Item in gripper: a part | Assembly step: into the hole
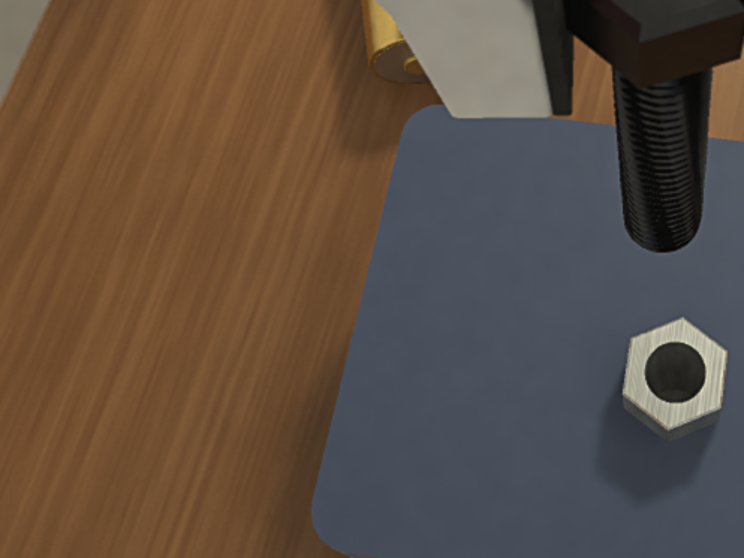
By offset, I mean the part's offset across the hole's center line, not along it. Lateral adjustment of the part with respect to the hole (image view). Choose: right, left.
Right
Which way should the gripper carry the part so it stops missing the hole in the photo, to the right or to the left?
It should carry it to the right.
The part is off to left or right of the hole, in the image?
Left
